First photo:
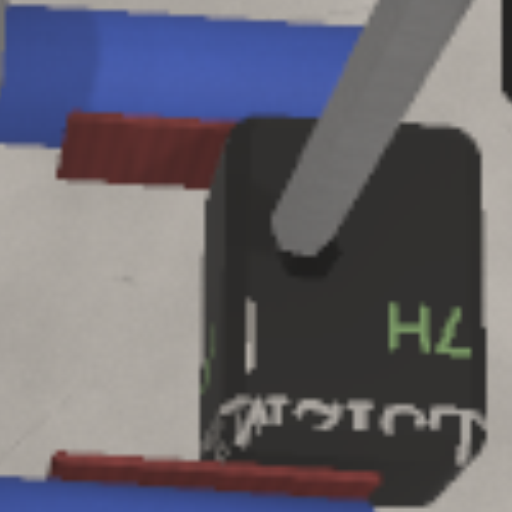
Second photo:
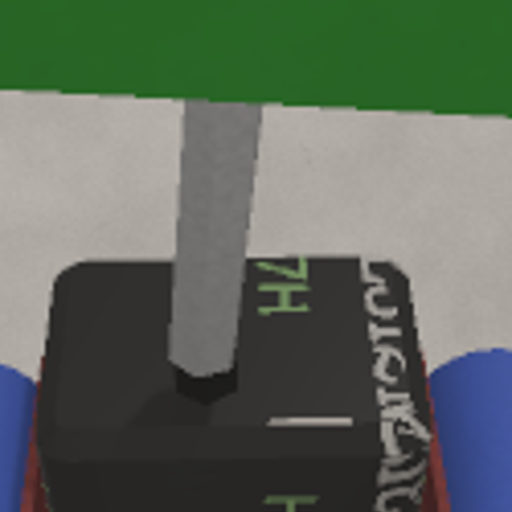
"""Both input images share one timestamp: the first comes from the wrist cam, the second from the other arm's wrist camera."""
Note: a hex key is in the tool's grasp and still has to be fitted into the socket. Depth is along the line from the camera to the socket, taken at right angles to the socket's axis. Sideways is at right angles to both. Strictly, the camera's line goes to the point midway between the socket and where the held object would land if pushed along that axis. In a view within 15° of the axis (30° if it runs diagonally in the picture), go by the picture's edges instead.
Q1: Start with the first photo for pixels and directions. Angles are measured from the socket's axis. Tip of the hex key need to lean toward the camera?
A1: Yes
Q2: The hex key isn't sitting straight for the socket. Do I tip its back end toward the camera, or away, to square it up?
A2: Away
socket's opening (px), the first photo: (307, 250)
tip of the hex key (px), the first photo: (301, 228)
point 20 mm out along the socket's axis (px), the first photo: (355, 151)
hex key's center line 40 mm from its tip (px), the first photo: (404, 37)
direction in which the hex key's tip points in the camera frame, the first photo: [0.02, 0.21, 0.98]
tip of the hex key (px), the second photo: (202, 354)
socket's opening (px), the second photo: (205, 376)
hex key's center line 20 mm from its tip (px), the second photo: (219, 160)
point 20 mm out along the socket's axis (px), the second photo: (198, 192)
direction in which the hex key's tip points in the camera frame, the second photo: [-0.08, 0.70, 0.71]
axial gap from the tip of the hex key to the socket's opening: 4.2 mm
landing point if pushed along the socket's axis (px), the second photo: (203, 388)
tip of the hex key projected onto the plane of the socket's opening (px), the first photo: (292, 247)
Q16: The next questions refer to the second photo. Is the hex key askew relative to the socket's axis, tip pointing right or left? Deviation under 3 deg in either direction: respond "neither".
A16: left
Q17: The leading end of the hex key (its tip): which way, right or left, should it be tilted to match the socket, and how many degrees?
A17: Right, 5°
